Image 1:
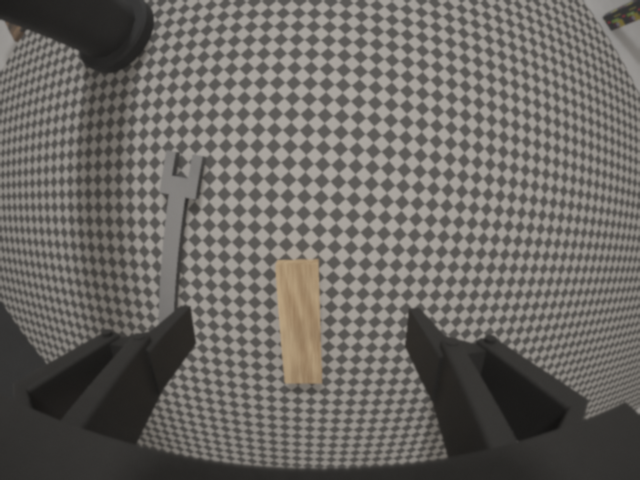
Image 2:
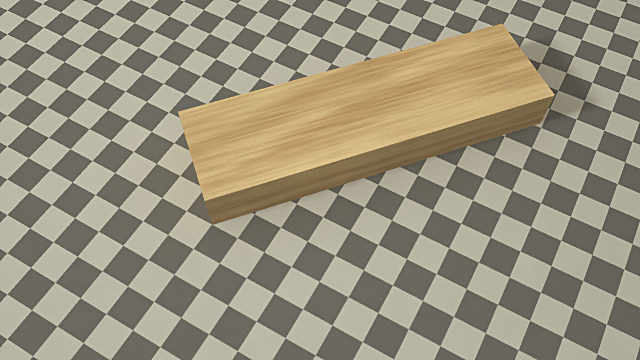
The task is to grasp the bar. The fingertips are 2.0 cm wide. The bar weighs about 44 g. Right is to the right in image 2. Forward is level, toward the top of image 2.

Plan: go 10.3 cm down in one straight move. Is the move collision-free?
Yes
